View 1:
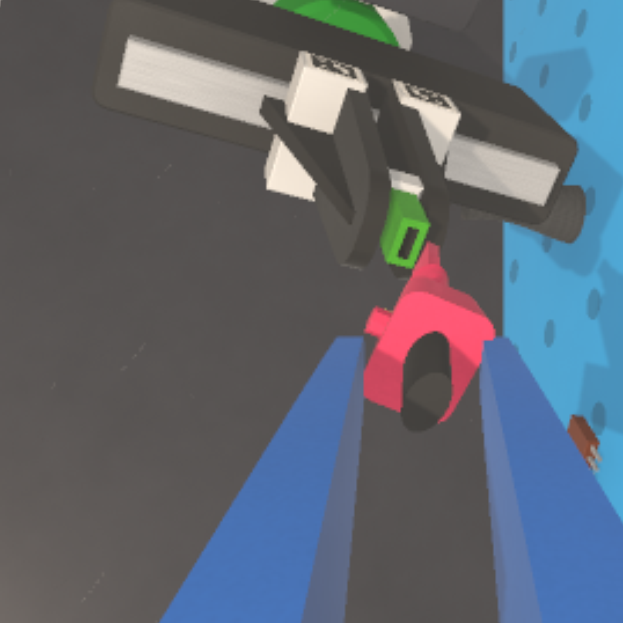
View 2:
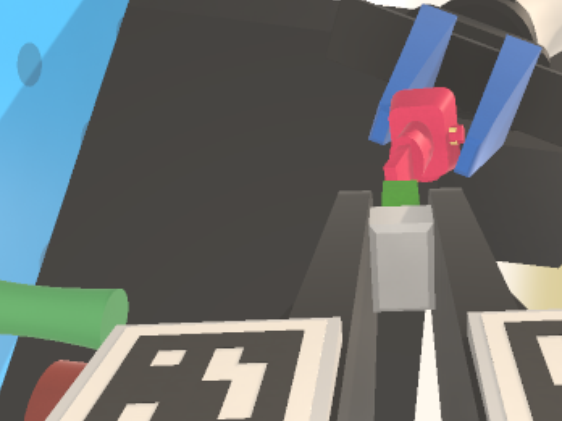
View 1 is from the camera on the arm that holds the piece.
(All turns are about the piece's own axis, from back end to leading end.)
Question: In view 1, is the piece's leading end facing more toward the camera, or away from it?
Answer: Away

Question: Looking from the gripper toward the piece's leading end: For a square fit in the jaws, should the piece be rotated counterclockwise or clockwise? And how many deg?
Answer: 25.0 degrees counterclockwise

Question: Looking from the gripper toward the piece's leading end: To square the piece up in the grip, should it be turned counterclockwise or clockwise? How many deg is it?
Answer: 25.0 degrees counterclockwise
